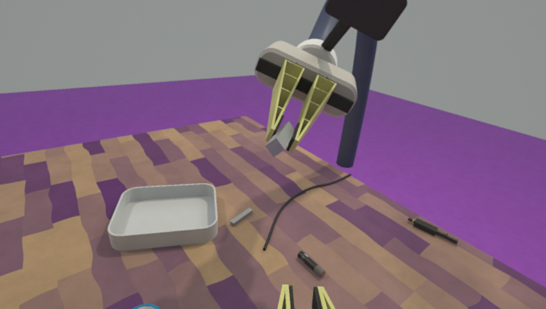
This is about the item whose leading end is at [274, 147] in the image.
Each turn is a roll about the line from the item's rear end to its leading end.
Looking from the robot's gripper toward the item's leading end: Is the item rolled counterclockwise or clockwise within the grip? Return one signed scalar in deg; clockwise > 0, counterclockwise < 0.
-29
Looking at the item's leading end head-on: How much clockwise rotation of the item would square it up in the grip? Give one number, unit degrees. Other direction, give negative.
-29
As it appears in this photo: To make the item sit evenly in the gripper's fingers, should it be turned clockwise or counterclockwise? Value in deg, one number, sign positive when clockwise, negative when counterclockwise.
-29
